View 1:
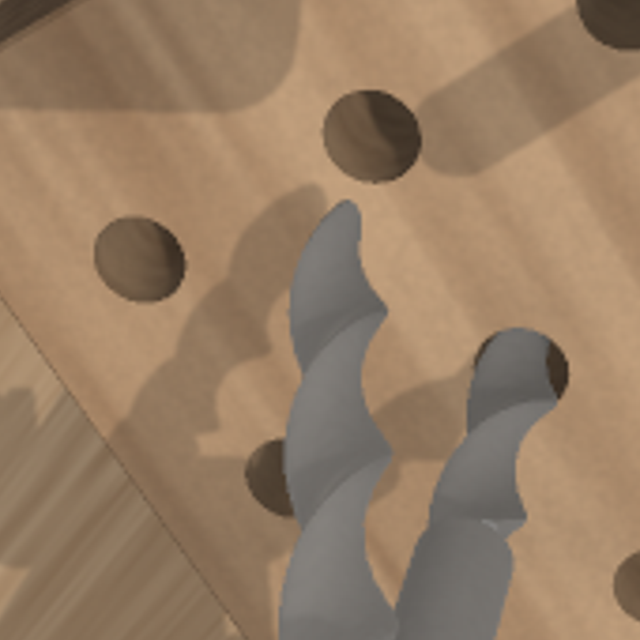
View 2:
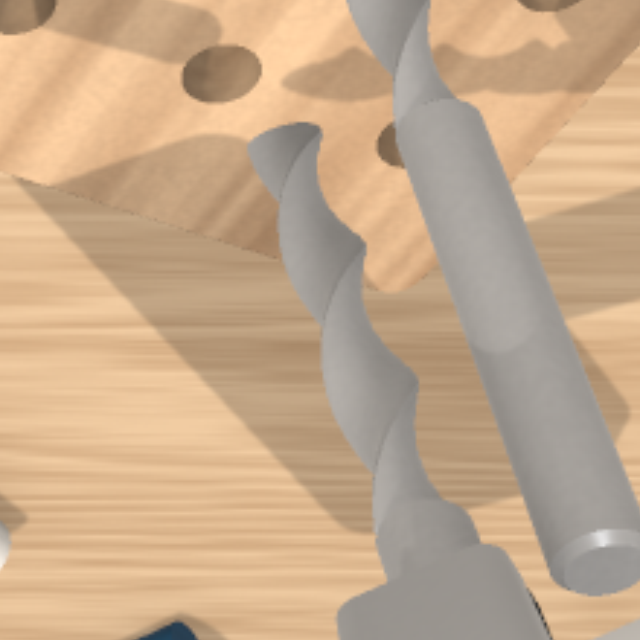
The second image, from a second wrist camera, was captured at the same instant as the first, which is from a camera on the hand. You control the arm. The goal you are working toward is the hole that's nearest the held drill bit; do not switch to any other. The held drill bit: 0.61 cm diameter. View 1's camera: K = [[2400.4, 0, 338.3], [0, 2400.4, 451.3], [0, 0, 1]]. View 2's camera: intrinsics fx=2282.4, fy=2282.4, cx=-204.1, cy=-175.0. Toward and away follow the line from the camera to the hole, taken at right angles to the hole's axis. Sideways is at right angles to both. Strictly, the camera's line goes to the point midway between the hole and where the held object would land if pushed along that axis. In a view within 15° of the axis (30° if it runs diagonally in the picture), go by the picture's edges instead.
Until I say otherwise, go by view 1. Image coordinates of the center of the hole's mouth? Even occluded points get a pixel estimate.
(371, 137)
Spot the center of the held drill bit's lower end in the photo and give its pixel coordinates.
(338, 240)
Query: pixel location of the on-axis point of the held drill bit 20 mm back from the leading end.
(338, 412)
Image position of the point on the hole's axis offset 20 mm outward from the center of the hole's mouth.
(307, 264)
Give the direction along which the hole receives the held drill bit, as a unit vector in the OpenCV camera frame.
[0.20, -0.49, 0.85]
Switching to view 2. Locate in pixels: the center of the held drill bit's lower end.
(284, 139)
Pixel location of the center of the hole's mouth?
(221, 74)
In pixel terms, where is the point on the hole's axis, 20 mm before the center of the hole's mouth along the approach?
(272, 255)
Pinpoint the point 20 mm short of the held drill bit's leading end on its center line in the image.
(338, 292)
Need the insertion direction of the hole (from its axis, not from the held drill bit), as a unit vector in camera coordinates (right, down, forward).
[-0.04, -0.60, 0.80]
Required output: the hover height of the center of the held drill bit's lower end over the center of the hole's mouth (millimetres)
9.3
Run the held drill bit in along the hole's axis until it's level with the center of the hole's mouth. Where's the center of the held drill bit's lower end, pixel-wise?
(260, 59)
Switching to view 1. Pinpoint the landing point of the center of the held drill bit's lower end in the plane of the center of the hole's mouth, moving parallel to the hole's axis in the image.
(366, 183)
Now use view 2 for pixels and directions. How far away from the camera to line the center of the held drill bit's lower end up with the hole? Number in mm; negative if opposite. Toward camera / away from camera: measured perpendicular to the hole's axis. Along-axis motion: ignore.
0.5
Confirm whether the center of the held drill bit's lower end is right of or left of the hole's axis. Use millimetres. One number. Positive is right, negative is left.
3.4
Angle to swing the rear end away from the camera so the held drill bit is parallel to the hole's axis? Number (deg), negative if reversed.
12
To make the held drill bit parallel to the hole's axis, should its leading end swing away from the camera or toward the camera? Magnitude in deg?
12° toward
